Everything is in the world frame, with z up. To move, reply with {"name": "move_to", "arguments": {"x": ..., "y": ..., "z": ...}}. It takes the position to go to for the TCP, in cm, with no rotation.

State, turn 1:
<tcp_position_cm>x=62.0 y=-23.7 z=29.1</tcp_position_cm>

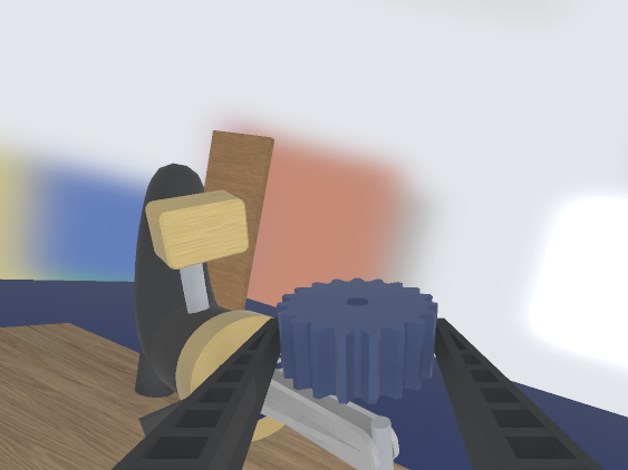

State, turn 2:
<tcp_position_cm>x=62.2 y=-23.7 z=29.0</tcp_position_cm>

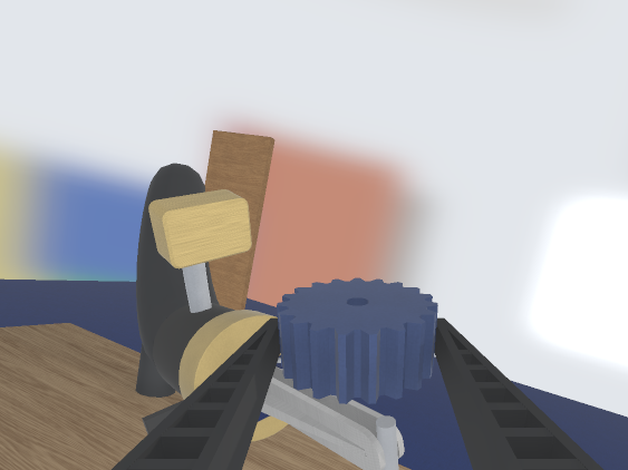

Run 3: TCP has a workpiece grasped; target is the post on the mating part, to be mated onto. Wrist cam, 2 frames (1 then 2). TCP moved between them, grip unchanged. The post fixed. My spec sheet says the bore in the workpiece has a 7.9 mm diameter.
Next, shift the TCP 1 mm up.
{"name": "move_to", "arguments": {"x": 62.2, "y": -23.7, "z": 29.1}}
